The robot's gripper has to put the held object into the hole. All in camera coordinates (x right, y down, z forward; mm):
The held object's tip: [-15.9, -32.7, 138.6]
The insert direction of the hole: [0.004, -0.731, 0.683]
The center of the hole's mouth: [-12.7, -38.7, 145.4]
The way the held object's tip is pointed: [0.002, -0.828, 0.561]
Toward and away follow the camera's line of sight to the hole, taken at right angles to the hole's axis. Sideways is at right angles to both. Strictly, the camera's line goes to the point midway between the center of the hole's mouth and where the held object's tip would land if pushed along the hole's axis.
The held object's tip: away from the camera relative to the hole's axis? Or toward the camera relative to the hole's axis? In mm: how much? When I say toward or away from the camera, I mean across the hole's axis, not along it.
toward, 0.3 mm
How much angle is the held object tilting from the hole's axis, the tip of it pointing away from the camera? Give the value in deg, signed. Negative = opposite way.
-9
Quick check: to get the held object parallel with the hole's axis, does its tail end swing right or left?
left
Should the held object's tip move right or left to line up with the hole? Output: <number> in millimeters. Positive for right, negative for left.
3.2
